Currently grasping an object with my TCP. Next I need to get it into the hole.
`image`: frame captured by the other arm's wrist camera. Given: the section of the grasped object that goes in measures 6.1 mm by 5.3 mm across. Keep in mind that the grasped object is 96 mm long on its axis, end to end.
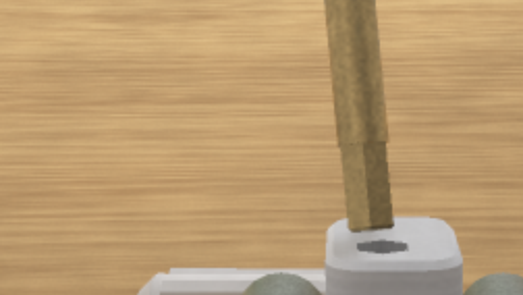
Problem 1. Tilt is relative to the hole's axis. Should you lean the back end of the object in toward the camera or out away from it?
toward
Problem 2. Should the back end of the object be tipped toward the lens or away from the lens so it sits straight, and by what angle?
Toward the lens, 16°
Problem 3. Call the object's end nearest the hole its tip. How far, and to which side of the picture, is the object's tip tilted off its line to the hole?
5° to the right
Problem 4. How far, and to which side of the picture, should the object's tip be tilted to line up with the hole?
5° to the left
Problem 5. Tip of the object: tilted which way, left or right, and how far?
5° to the right
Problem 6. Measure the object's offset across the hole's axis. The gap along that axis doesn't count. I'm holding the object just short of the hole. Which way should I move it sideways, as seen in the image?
Right.
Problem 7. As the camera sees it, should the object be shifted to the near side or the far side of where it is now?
the near side
